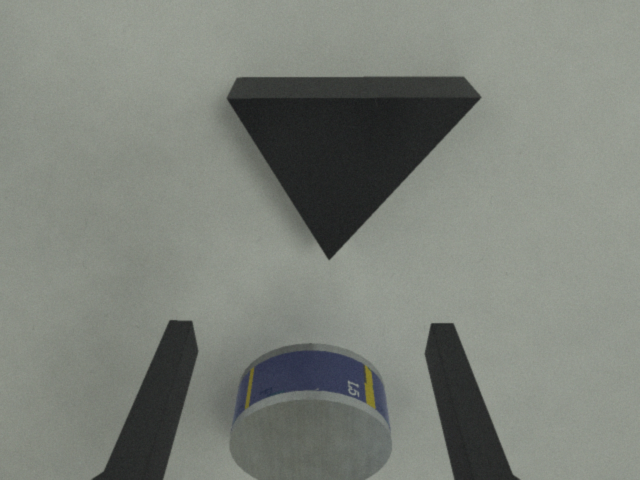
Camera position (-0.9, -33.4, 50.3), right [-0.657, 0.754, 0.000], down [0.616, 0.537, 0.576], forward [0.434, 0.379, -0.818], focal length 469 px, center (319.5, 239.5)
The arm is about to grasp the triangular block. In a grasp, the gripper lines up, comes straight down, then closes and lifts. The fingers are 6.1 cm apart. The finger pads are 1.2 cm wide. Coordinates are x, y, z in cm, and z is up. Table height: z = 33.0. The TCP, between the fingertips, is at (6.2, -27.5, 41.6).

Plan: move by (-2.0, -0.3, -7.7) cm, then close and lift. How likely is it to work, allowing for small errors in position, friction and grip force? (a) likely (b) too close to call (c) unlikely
b

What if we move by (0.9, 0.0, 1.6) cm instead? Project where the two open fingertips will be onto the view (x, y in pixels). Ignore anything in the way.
(160, 405) and (410, 407)

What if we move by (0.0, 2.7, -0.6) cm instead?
(279, 363) and (485, 365)
